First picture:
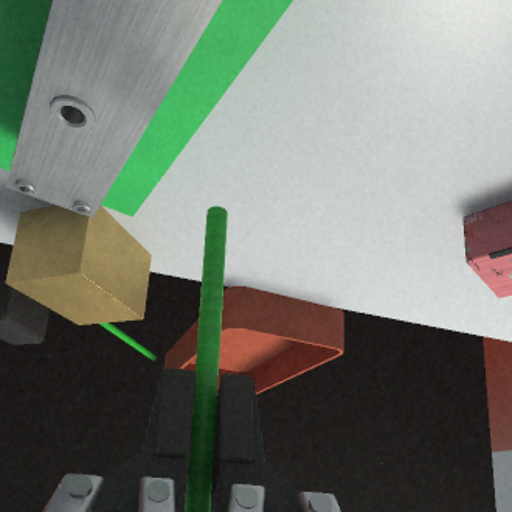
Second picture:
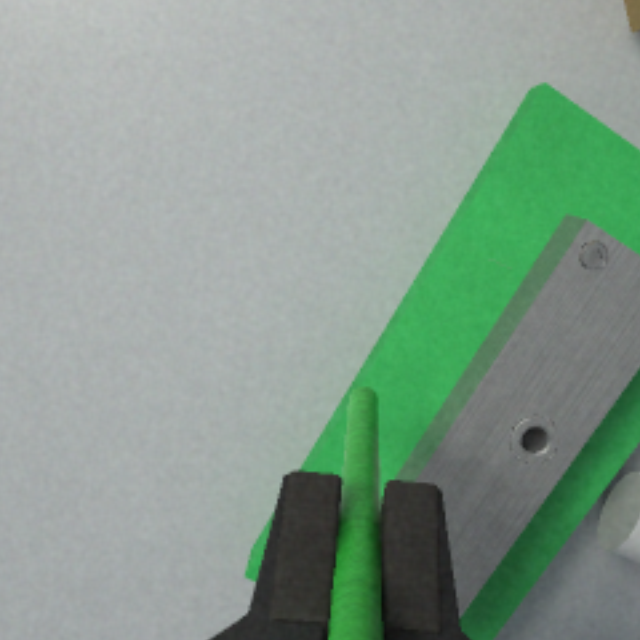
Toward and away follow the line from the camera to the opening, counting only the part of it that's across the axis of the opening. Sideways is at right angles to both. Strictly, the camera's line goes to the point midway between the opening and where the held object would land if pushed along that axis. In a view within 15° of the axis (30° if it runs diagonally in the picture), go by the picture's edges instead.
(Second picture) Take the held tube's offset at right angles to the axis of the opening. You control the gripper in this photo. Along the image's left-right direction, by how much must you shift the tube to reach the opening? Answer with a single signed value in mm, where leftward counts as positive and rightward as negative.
-32.9 mm
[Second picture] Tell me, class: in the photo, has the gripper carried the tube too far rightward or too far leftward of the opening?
It has carried it too far leftward.
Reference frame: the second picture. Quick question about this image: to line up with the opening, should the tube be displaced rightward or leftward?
It should be displaced rightward.
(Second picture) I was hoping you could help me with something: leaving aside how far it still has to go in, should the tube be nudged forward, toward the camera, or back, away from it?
back
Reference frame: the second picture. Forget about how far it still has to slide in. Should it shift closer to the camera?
No
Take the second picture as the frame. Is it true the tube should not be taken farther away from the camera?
No
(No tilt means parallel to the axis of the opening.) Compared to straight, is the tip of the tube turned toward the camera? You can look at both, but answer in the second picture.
Yes
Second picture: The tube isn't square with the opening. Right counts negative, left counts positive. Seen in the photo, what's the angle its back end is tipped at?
2°
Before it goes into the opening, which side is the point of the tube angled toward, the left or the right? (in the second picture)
It's angled toward the right.
